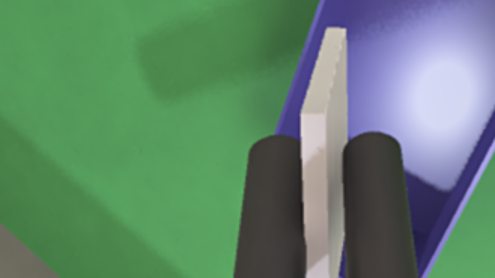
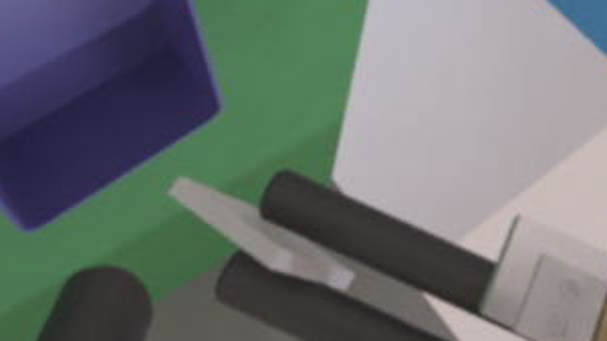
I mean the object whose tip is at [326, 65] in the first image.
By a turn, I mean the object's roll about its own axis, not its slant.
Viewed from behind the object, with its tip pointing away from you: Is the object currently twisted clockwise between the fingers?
no
